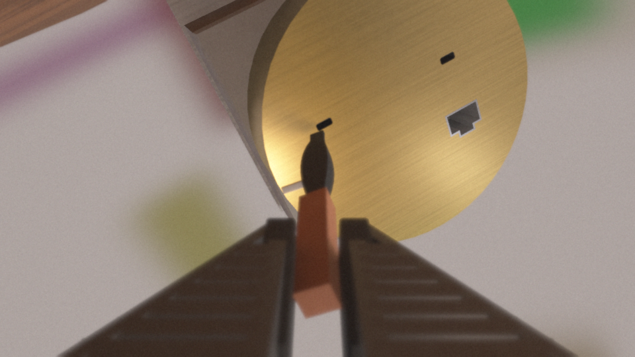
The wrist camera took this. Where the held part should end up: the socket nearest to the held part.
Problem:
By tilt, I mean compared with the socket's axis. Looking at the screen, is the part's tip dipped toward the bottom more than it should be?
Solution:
No

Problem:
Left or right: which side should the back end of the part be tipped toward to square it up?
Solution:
Right

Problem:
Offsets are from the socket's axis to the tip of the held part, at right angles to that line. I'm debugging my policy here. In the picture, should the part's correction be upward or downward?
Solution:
Upward

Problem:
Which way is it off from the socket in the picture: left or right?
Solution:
Left

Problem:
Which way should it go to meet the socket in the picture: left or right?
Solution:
Right

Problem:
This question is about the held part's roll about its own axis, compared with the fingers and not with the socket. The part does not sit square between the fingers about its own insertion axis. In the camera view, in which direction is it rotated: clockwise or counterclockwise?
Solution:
Counterclockwise

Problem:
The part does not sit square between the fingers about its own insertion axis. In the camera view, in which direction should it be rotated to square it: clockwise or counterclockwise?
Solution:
Clockwise

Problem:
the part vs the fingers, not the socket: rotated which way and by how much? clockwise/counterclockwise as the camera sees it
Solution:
counterclockwise, 21.4°
